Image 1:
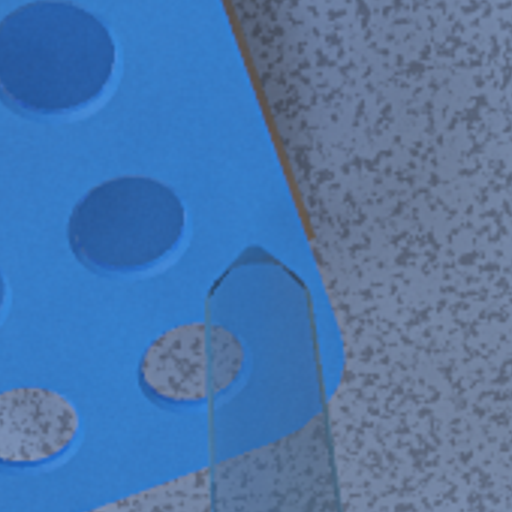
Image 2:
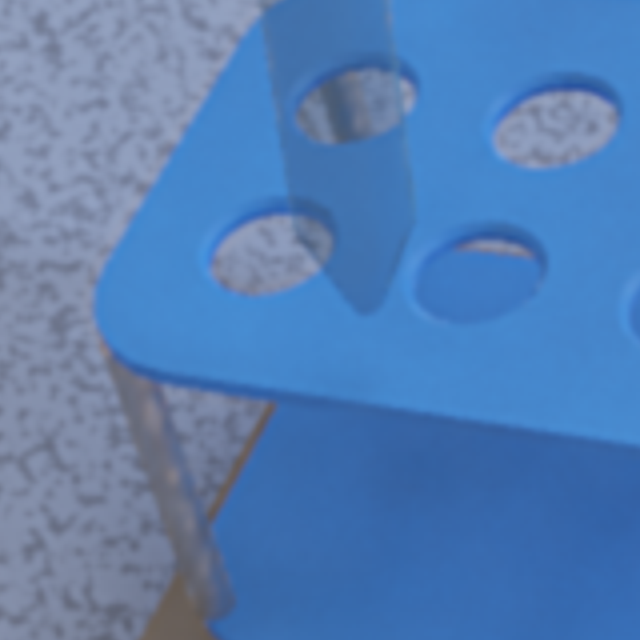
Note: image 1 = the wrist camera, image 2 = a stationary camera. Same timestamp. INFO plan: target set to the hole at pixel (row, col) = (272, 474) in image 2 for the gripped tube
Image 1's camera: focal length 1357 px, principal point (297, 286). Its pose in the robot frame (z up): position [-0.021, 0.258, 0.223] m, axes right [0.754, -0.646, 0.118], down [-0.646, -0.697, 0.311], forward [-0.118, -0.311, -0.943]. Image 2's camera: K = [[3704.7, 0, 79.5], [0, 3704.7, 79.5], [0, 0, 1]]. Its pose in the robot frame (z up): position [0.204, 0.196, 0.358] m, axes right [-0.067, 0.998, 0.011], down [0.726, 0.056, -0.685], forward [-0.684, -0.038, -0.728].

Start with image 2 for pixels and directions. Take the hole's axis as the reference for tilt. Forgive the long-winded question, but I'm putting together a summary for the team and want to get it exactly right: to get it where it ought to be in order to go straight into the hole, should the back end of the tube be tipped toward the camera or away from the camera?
Toward

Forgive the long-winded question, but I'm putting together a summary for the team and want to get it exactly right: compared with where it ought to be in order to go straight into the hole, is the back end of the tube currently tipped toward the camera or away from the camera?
Away

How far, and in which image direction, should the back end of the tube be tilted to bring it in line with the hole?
6° to the left

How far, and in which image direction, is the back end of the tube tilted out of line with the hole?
6° to the right

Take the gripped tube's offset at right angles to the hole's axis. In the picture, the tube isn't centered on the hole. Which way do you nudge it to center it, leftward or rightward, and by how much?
Rightward, 11.7 mm

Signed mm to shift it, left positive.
-11.7 mm

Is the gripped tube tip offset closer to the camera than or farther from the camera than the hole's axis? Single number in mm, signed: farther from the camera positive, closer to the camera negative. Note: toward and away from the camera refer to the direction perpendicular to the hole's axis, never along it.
-8.3
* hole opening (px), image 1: (131, 229)
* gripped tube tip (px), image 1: (253, 255)
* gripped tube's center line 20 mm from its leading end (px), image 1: (262, 352)
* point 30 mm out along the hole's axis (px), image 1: (162, 375)
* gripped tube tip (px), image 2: (367, 305)
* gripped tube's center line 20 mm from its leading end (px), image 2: (344, 148)
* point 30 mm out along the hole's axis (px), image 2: (417, 59)
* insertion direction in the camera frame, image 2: [0.26, 0.75, 0.61]
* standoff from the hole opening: 7.0 mm
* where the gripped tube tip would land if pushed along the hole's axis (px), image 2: (381, 353)
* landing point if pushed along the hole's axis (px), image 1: (243, 226)
